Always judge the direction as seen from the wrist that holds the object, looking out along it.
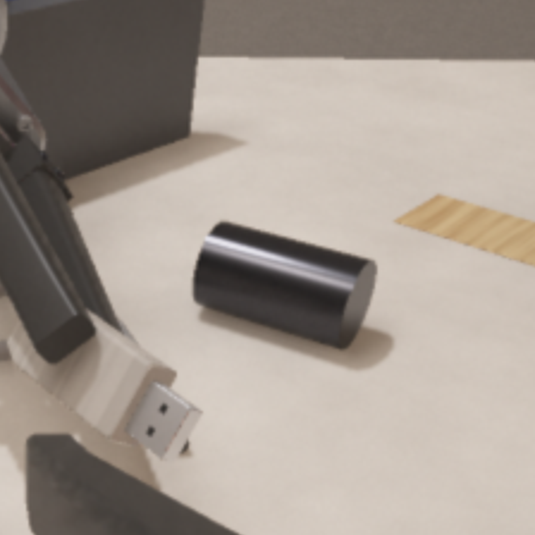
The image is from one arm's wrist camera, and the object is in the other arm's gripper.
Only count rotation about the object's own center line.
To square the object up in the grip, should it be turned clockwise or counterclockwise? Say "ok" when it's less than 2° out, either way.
counterclockwise
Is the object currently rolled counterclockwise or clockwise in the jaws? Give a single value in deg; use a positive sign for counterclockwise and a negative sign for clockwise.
-18
